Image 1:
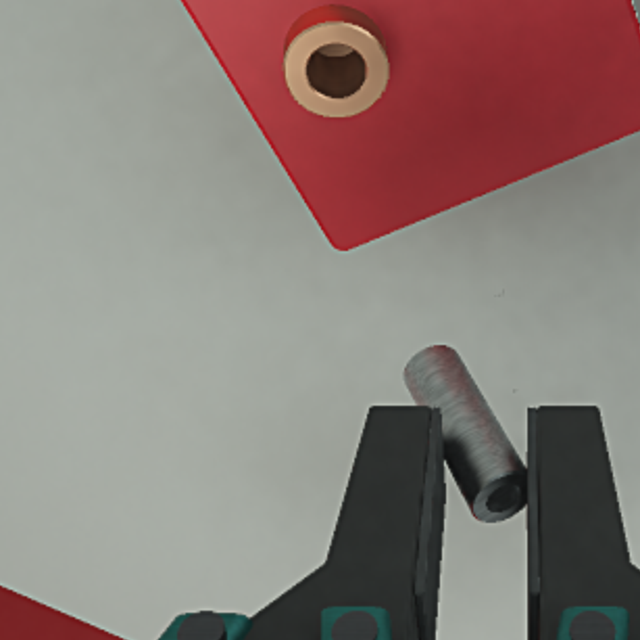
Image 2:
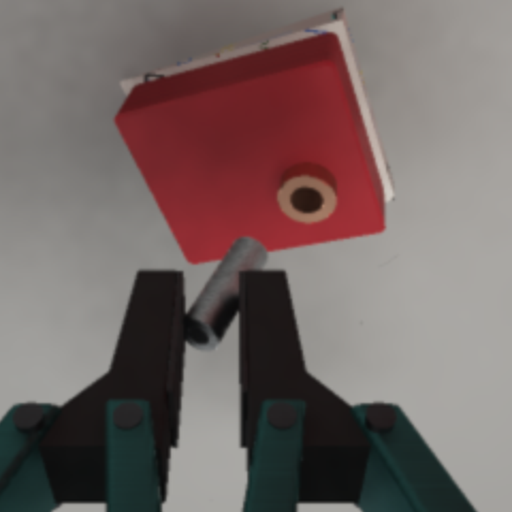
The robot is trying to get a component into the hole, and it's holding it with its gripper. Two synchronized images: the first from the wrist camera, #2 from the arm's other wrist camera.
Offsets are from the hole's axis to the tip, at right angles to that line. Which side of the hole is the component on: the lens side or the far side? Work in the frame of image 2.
the lens side
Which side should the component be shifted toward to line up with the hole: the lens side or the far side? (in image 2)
the far side
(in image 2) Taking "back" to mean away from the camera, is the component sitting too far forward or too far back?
too far forward
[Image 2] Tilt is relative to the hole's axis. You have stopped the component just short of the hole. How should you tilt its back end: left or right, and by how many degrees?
Right, 15°
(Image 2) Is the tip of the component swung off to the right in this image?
Yes.
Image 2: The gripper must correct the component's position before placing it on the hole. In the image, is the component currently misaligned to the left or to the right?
To the left
